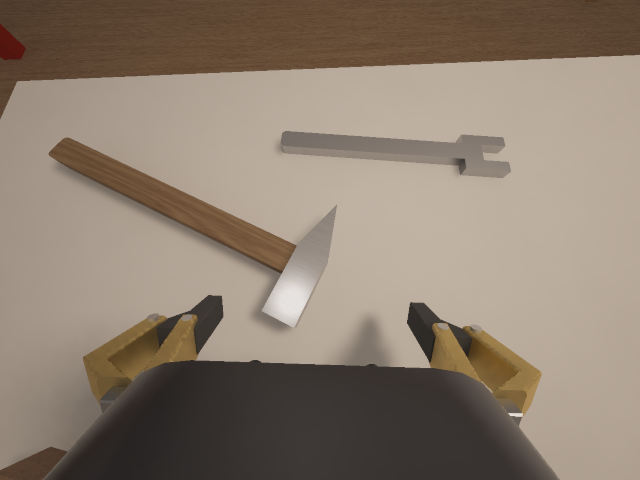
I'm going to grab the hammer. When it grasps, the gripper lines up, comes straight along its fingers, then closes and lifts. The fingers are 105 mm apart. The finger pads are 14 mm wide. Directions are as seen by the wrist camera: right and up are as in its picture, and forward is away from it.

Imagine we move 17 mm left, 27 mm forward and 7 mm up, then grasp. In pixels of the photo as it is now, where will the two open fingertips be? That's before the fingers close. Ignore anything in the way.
(213, 284) and (368, 289)

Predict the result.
It's held firmly, and lifts cleanly.
